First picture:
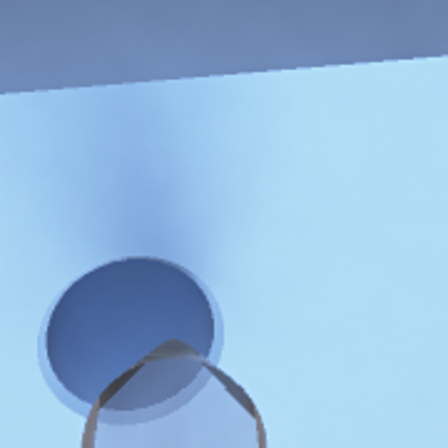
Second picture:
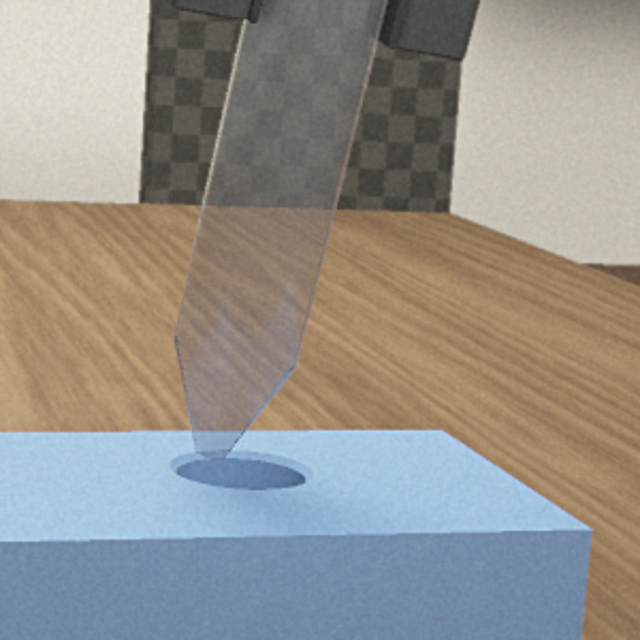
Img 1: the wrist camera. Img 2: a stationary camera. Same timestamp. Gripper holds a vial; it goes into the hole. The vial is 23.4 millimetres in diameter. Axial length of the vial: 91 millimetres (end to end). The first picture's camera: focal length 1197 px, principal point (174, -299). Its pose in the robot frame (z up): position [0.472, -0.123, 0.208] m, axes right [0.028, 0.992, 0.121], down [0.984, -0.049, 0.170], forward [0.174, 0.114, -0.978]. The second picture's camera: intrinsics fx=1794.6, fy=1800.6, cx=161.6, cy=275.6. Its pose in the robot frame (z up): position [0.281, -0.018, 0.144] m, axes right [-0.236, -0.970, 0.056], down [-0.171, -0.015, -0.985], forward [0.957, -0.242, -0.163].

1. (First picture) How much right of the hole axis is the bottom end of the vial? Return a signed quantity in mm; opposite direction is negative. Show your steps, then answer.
Leading end at (174, 359), hole at (131, 341)
Gap along the axis ≈ 2.9 mm
Pushed straight in, it lands at (171, 344)
Its miss has a component of 39.4 px right
Scale that way ≈ 6.97 px/mm
Offset = 39.4 / 6.97 = 5.7 mm
Final answer: 5.7

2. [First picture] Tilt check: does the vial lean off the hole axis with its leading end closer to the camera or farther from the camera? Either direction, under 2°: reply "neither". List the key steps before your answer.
If it were straight, the vial would be seen about 39° from end-on
It's seen about 29° from end-on
Its back end leans 39 - 29 = 10° closer to the camera, so its leading end points farther from the camera
Final answer: Farther

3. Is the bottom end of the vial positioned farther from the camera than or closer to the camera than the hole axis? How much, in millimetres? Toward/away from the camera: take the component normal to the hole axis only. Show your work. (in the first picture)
The first picture: leading end at (174, 359), hole at (131, 341)
The second picture: leading end at (210, 452), hole at (241, 469)
Let g be the gap along the axis, d the offset away from the first picture's camera, and s the offset to the right in the first picture
s ≈ 5.6 mm
In the first picture it looks 3.1 mm out along the axis: 0.62 g + 0.79 d - 0.02 s = 3.1
In the second picture it looks 2.7 mm out along the axis: 0.96 g + 0.24 d - 0.1 s = 2.7
Solving: g = 3.0 mm, d = 1.7 mm
Final answer: Farther, 1.7 mm

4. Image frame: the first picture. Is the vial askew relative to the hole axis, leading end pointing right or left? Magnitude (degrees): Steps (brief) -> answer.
Leading end at (174, 359)
10 mm back along its center line: (174, 400)
If it were straight, that would be at (183, 411)
The difference has a component of 7.2 px left
At about 7.5 px/mm, that's 7.2 / 7.5 = 1.0 mm
Its back end leans asin(1.0 / 10) = 6° that way, so its leading end points right
Final answer: Right, 6°
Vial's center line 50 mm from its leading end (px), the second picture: (270, 198)
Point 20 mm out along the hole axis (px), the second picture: (248, 364)
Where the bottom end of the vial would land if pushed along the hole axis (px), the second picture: (209, 467)
